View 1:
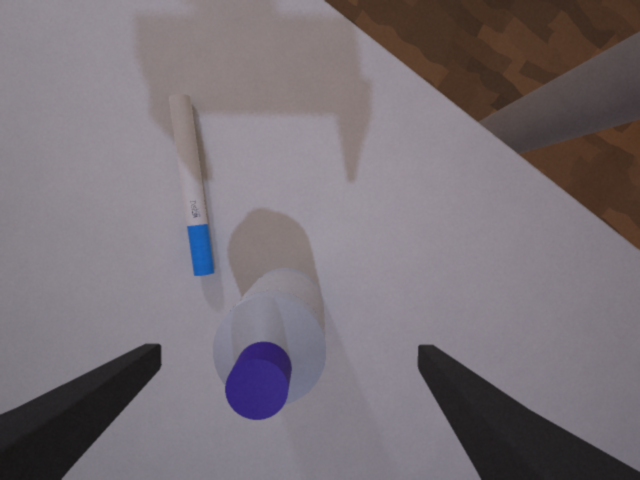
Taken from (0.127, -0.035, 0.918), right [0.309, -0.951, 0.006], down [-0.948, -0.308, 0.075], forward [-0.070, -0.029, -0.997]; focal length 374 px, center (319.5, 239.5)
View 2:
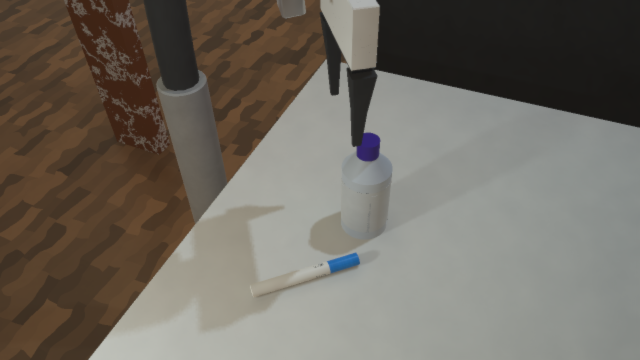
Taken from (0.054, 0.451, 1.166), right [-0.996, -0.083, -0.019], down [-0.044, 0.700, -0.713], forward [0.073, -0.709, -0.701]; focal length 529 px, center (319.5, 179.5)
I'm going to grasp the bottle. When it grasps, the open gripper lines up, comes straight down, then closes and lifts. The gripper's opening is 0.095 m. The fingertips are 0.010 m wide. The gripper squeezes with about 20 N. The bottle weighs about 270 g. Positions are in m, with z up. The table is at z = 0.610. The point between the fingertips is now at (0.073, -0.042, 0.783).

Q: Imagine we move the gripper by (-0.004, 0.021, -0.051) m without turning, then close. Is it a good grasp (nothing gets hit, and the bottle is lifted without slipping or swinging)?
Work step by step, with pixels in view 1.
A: Open fingertips: (161, 312) and (349, 313)
Their height above the table: 0.122 m
Way in: clear.
Between the pads: nothing. They close 0.007 m to the side of it.
Answer: No
